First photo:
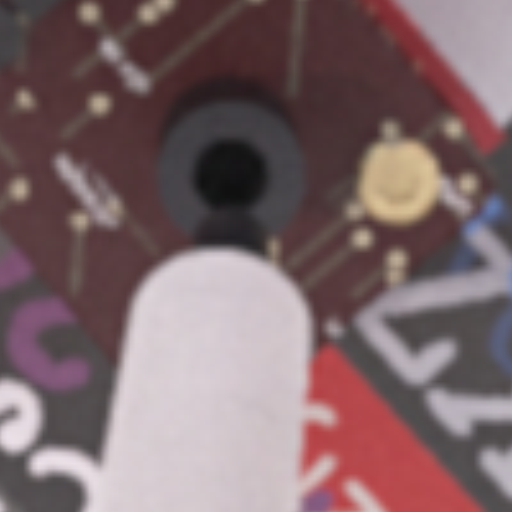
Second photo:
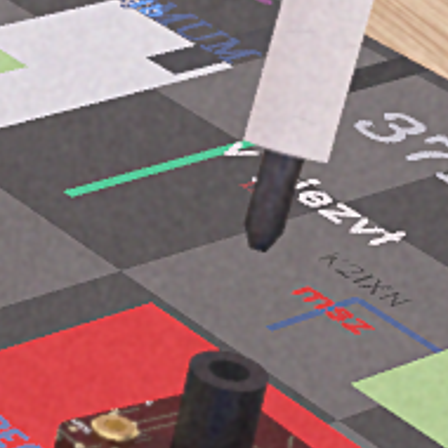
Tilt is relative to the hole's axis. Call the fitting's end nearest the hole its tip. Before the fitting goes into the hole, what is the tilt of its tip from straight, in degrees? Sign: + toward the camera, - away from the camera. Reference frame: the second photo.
+19.3°
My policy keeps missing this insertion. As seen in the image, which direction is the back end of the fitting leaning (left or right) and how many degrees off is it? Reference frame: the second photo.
Right, 2.6 degrees
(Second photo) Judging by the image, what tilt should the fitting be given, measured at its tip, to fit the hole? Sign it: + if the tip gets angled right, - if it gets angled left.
2.6°
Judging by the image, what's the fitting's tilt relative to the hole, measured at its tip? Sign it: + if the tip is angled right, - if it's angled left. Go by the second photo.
-2.6°
